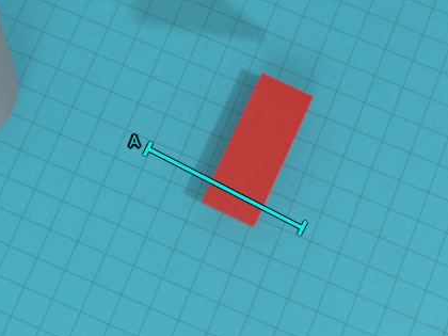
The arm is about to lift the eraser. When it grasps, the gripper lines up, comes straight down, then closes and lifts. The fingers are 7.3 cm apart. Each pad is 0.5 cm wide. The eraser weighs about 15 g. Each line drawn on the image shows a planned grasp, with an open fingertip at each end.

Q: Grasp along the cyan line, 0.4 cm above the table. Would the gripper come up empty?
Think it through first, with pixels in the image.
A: Open fingertips: [147, 148] and [302, 228]
Way in: clear.
The fingers overlap it by 0.9 cm from their tips.
Width at the pads: 2.3 cm
Once gripped, the pads press on it head-on.
Weight: about 15 g
Center of mass: [256, 149], 2.1 cm horizontally from the middle of where it's gripped
The pads can hold that.
Answer: No
